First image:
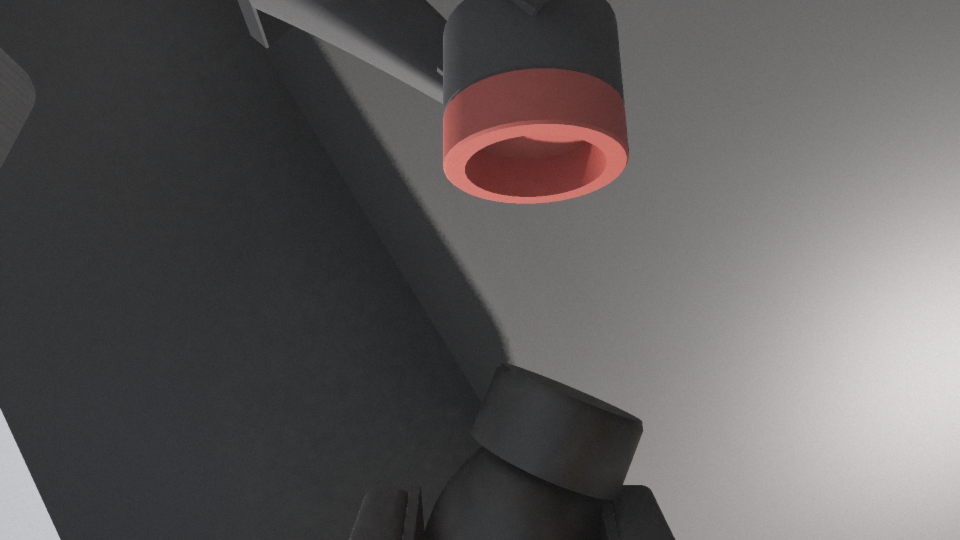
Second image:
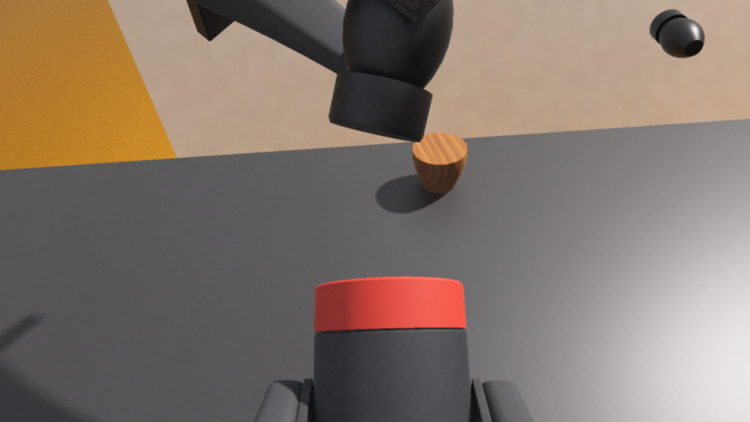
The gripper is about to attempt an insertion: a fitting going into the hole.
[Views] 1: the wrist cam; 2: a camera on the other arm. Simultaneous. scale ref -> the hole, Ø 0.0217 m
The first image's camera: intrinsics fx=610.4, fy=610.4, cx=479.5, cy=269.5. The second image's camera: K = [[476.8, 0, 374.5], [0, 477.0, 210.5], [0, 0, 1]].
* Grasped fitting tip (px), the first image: [570, 391]
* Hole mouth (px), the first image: [535, 169]
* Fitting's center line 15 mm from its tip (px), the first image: [530, 495]
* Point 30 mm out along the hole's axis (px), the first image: [544, 364]
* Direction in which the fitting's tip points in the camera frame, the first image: [0.37, -0.92, 0.07]
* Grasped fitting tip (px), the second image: [374, 132]
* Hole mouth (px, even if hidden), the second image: [388, 286]
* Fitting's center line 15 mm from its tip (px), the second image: [389, 63]
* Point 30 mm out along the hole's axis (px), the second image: [384, 142]
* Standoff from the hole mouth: 33.8 mm
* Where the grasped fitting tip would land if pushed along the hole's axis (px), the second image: [378, 288]
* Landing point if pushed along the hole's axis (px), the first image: [557, 164]
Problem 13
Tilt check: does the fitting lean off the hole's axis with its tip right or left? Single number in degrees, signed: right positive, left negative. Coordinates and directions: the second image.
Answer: -14.1
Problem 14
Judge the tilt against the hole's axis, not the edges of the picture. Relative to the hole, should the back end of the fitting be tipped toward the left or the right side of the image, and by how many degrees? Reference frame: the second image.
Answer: Toward the left side, 14.1 degrees
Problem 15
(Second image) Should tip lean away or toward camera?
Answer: toward
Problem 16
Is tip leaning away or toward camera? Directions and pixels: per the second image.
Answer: away
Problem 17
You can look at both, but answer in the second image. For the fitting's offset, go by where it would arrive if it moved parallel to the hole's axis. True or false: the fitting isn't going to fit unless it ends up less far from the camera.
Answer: True
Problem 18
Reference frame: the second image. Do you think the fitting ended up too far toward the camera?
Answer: No
